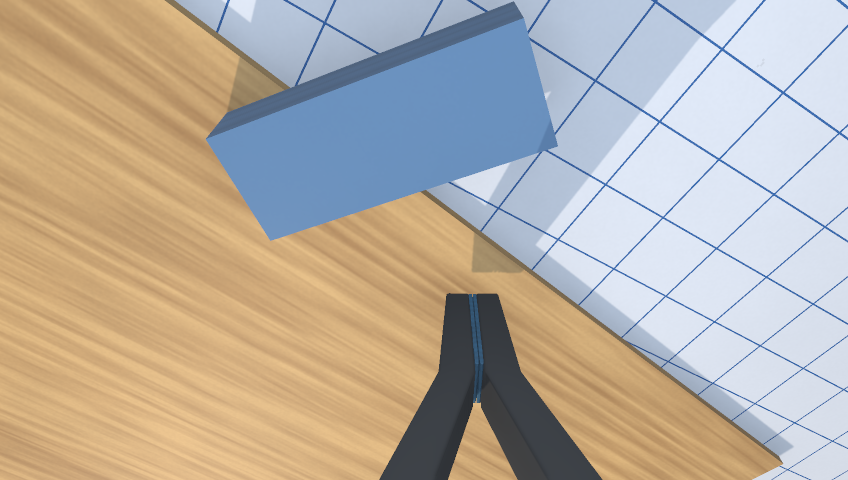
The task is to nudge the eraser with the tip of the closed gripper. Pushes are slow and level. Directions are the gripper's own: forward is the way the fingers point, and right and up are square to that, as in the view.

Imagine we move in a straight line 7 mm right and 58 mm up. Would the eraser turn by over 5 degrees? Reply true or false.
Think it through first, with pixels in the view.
The push goes from (471, 313) to (534, 45).
In the view, it goes mostly up.
The center of mass is at (384, 128).
The push's line passes right of the center of mass.
Pushing up, right of the center of mass, turns it counterclockwise.
Answer: true
